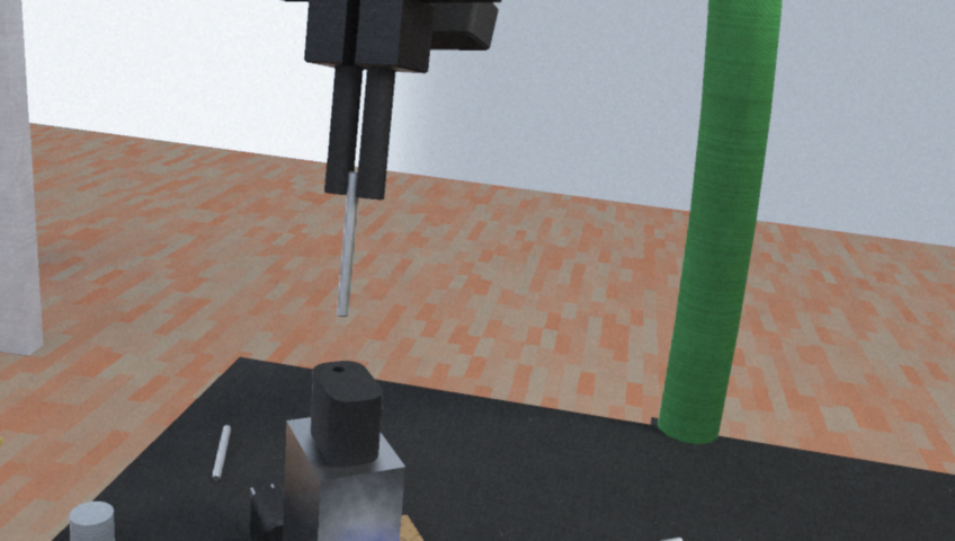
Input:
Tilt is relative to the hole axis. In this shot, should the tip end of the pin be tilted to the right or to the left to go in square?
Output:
It should be tilted to the right.
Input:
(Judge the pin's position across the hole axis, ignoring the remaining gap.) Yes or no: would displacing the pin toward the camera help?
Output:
Yes
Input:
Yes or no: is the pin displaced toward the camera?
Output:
No
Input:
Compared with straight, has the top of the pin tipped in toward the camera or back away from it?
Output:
It has tipped 12.1 degrees back away from the camera.
